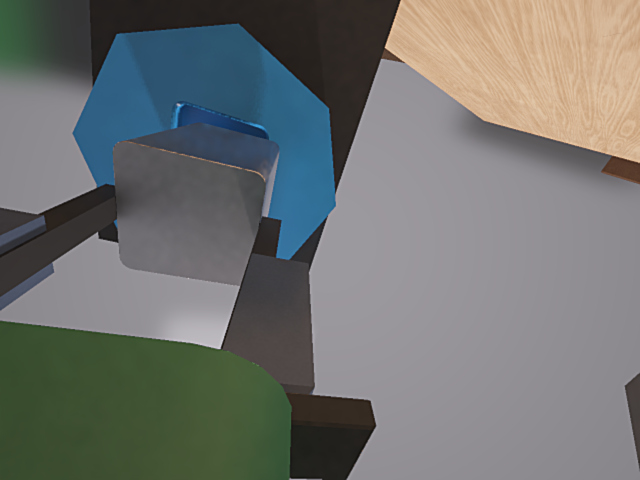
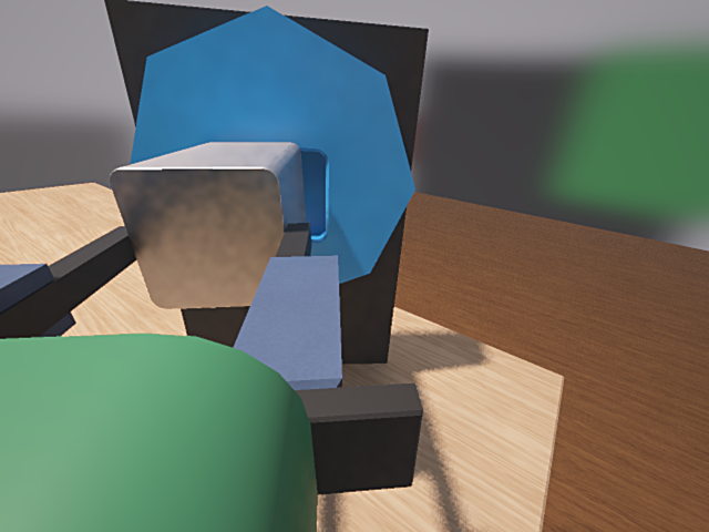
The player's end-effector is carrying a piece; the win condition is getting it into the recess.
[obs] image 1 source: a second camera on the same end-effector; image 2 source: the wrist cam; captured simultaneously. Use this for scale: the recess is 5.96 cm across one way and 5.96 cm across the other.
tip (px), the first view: (233, 174)
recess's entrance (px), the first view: (216, 160)
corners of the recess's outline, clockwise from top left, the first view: (175, 101), (267, 130), (251, 209), (169, 188)
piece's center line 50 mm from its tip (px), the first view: (214, 195)
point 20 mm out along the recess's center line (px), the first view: (208, 166)
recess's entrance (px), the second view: (280, 197)
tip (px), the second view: (258, 191)
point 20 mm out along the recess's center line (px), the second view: (275, 206)
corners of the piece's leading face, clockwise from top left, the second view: (201, 142), (300, 142), (307, 232), (220, 234)
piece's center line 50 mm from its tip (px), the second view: (237, 214)
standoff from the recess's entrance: 5 mm
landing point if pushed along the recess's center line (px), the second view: (259, 189)
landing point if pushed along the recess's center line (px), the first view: (234, 172)
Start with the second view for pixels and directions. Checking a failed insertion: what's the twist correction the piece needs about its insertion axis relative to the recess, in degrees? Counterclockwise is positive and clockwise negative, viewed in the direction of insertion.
-3°
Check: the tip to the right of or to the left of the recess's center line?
left
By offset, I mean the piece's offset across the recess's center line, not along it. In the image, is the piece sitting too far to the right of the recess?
No
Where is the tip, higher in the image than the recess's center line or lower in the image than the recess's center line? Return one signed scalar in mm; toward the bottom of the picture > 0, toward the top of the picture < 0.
-6
